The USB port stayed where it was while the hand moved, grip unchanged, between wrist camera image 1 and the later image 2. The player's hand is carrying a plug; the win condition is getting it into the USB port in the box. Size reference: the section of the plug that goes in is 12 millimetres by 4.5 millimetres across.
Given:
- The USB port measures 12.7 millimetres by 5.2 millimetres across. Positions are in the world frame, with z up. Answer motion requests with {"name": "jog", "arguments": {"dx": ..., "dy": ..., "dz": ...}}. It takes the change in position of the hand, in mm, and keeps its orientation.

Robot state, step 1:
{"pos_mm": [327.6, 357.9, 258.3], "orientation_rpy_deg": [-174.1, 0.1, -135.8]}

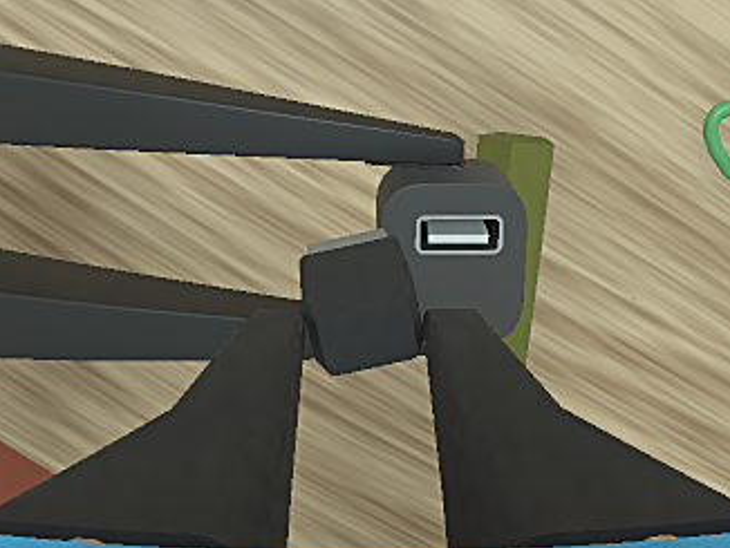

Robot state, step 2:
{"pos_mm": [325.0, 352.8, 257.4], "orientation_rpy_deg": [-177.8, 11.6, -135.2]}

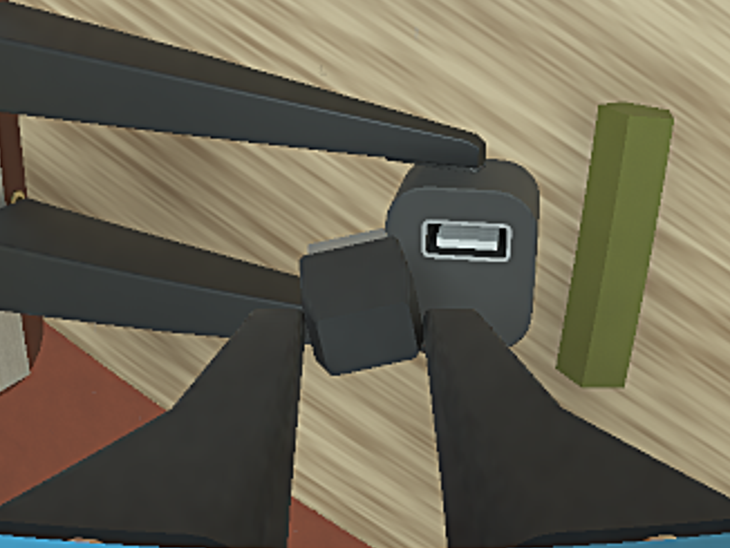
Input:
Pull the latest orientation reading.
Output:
[-177.8, 11.6, -135.2]
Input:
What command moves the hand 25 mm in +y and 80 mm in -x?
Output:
{"name": "jog", "arguments": {"dx": -80.0, "dy": 25.0, "dz": 0.0}}
